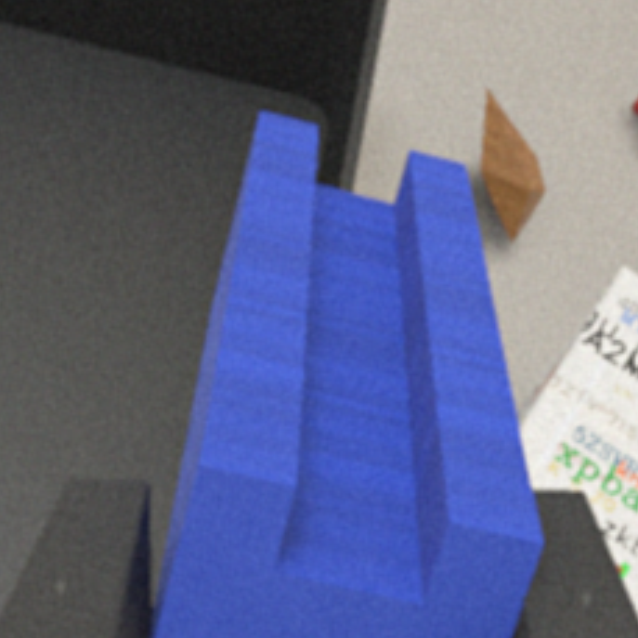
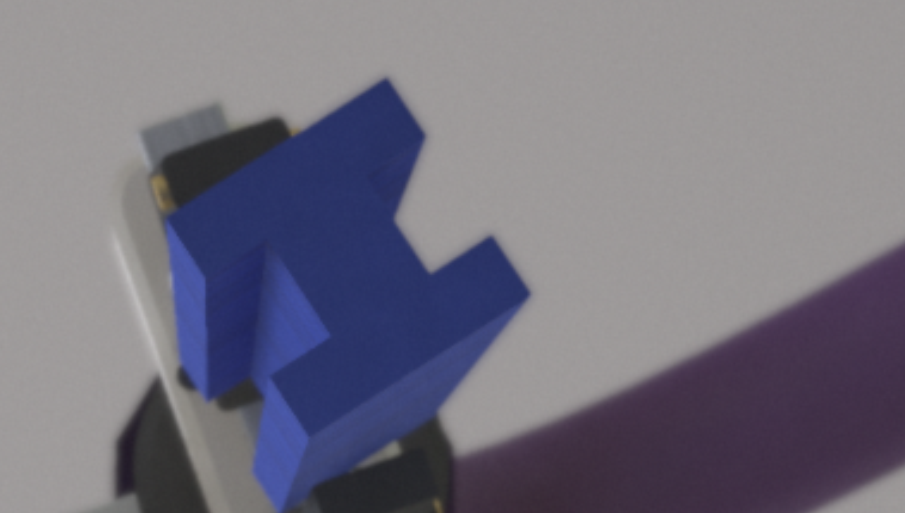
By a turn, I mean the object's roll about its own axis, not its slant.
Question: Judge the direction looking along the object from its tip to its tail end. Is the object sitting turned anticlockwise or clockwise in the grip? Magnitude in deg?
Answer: anticlockwise, 13 degrees
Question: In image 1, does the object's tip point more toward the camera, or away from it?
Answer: away
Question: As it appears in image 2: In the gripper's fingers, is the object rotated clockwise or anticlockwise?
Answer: anticlockwise
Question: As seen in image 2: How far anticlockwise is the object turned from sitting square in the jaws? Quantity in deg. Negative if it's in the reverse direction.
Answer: 13
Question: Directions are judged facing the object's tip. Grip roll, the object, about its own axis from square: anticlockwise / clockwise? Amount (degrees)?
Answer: anticlockwise, 13 degrees
